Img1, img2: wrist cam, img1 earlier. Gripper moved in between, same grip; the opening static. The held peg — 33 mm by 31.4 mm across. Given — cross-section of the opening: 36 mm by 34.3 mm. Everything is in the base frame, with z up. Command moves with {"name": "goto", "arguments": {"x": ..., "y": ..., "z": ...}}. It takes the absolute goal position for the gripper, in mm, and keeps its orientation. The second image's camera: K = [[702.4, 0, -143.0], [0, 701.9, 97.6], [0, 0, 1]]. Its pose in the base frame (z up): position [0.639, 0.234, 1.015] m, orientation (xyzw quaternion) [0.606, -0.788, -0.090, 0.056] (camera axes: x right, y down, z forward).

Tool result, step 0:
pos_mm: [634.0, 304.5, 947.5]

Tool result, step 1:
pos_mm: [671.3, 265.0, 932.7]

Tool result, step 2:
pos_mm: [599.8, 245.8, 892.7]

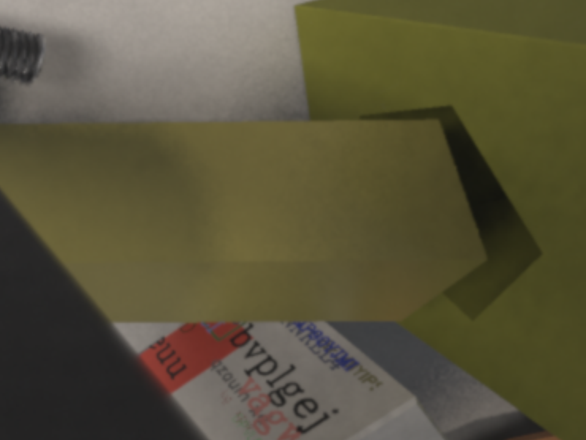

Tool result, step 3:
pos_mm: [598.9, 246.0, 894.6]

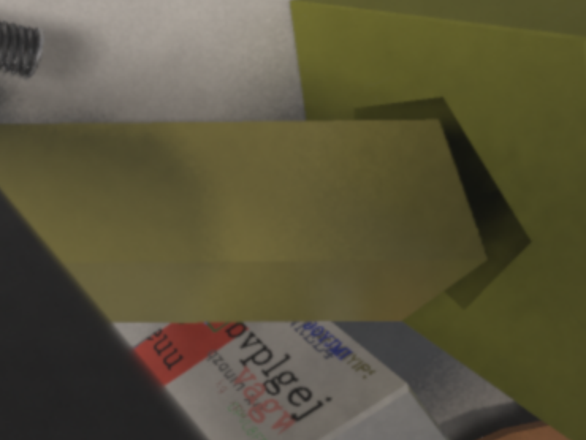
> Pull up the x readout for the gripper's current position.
598.9

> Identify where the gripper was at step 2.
[599.8, 245.8, 892.7]

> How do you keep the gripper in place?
{"name": "goto", "arguments": {"x": 598.9, "y": 246.0, "z": 894.6}}
